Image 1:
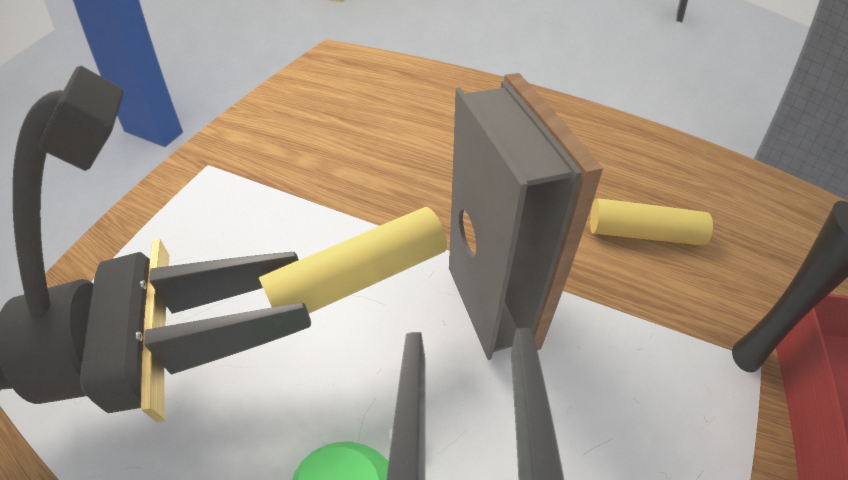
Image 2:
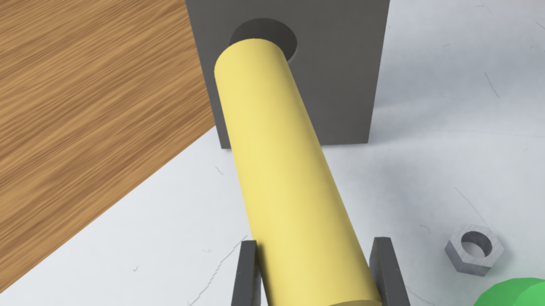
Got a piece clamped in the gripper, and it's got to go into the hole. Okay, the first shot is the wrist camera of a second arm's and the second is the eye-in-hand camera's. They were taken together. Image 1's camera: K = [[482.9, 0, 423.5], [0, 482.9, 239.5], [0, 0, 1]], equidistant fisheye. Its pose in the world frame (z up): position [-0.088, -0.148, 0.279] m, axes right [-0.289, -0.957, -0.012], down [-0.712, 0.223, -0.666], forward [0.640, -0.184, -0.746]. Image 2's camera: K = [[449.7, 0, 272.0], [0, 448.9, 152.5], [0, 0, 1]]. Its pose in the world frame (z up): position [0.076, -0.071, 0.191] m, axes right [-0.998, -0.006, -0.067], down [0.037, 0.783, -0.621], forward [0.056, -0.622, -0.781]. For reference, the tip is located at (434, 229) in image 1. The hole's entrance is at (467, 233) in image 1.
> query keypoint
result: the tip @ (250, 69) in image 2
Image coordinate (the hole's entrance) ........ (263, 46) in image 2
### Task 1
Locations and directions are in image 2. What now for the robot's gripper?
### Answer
Swing the piece's back end 13 degrees left, pivoting on its tip. Shift the piece 5.0 mm right and 3.9 mm away from the camera. Then push it straight in.
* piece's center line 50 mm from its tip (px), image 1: (355, 264)
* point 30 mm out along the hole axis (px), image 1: (418, 244)
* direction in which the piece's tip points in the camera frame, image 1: [0.86, -0.38, 0.33]
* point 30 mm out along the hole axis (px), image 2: (262, 96)
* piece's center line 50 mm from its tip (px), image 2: (281, 167)
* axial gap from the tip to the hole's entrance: 19.1 mm
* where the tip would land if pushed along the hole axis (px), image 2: (252, 38)
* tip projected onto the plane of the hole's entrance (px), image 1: (465, 222)
